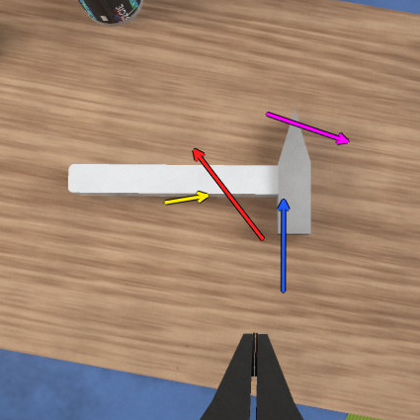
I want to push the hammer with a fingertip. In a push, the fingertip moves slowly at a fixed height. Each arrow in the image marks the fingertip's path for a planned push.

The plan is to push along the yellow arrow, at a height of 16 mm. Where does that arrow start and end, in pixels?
From (165, 202) to (206, 195)

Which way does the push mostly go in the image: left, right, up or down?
right

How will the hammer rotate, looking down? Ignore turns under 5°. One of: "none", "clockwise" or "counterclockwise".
none
